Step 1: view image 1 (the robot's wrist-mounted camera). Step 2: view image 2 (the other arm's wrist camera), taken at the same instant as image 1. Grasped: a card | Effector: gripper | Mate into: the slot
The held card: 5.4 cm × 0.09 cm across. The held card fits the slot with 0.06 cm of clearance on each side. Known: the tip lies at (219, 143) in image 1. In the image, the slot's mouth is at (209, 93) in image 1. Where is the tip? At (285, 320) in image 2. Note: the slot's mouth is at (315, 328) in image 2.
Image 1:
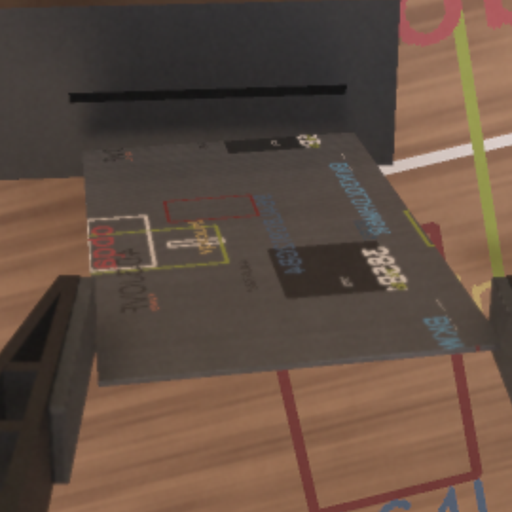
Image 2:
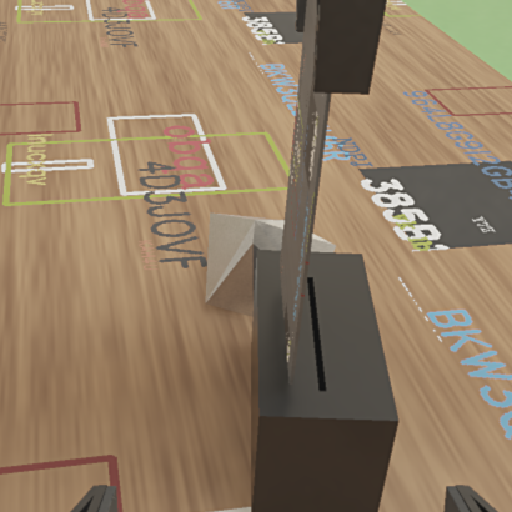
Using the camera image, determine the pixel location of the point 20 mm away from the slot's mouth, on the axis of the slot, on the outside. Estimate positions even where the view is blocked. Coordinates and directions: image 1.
(218, 128)
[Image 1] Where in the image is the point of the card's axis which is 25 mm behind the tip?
(238, 190)
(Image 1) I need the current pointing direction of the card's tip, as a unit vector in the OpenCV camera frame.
[-0.14, -0.28, 0.95]
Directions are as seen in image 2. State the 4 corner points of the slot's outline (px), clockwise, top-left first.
(306, 277), (313, 277), (326, 390), (318, 390)
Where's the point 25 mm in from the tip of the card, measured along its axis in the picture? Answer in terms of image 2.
(294, 245)
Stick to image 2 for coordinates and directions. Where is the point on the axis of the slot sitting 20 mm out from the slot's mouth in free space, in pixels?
(323, 269)
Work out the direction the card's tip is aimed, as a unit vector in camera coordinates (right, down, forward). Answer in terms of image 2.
[-0.05, 0.75, 0.65]
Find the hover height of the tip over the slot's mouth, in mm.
3.8 mm
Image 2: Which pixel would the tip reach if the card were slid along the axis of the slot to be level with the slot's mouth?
(284, 331)
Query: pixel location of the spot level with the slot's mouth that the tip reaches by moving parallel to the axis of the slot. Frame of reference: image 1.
(218, 136)
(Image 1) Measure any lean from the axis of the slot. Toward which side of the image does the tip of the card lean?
Left
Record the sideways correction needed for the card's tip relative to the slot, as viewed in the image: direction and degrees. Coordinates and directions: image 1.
Right, 2.4°
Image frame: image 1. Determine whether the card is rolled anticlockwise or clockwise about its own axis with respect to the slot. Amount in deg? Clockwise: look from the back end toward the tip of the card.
Anticlockwise, 1.2°
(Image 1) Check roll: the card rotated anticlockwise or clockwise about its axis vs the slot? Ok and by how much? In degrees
Anticlockwise, 1.2°
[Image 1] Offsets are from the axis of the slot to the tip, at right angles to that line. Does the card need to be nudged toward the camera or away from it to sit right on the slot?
Toward it
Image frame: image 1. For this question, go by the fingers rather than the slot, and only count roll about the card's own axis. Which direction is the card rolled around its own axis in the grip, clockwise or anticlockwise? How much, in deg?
Anticlockwise, 1.4°
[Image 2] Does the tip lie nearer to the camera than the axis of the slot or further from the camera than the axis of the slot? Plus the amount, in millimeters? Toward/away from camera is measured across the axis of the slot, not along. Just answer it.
Nearer, 2.8 mm
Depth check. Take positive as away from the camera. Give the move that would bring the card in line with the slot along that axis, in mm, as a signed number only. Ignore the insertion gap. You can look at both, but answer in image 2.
+2.8
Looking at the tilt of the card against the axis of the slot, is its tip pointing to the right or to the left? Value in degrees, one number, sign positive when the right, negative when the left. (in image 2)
-1.1
